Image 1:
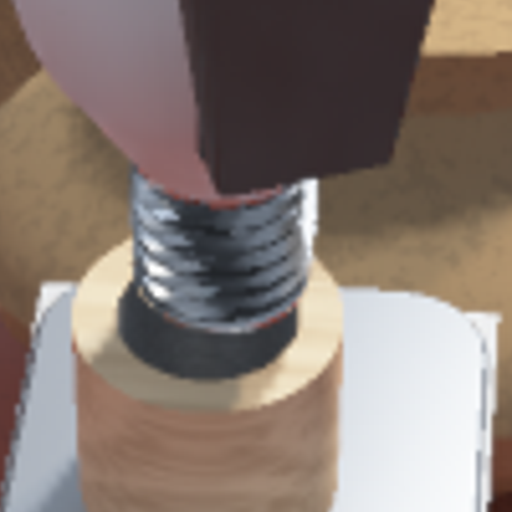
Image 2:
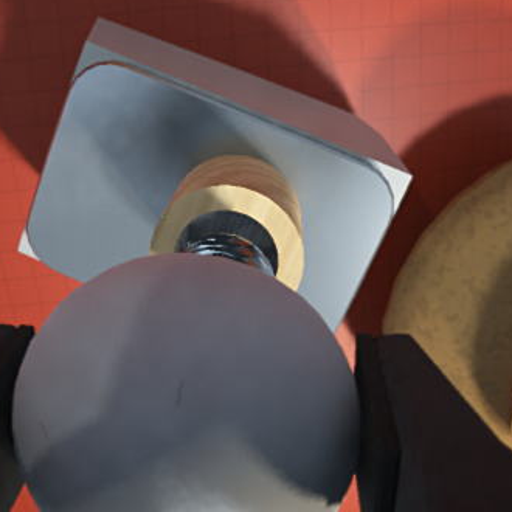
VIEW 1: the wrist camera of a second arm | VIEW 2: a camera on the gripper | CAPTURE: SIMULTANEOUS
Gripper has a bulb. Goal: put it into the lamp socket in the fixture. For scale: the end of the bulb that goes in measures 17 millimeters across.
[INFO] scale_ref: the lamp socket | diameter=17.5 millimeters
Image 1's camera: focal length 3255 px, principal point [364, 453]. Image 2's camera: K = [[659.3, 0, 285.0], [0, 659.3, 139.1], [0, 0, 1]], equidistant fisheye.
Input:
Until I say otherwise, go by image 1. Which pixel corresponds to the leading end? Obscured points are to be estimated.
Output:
[222, 274]

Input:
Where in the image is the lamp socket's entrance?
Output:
[208, 315]

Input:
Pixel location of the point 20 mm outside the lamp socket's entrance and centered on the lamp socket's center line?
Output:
[207, 155]

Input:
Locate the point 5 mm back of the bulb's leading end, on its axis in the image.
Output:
[222, 235]

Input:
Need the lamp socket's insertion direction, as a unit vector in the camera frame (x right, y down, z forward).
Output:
[-0.03, 0.69, 0.73]

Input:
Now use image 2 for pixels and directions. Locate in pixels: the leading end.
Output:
[221, 280]

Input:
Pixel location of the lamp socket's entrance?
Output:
[225, 260]

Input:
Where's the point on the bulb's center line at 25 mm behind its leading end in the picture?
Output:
[202, 359]

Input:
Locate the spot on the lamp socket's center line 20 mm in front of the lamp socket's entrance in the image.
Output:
[213, 314]

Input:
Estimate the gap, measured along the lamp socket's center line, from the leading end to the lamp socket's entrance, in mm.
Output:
5.2

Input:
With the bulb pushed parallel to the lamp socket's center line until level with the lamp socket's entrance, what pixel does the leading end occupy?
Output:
[224, 267]

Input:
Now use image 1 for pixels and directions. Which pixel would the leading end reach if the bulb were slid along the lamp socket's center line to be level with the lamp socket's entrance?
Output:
[222, 314]

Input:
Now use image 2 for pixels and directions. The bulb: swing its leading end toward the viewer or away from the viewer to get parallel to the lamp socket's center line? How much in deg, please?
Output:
0.2° away

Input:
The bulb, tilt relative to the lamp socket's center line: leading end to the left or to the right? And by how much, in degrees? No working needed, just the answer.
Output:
0.5° right

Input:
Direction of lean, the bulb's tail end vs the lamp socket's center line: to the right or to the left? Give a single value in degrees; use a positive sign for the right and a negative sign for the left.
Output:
-0.5

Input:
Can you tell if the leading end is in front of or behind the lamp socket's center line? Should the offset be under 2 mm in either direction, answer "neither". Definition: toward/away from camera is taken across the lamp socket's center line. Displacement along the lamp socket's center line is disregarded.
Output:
neither
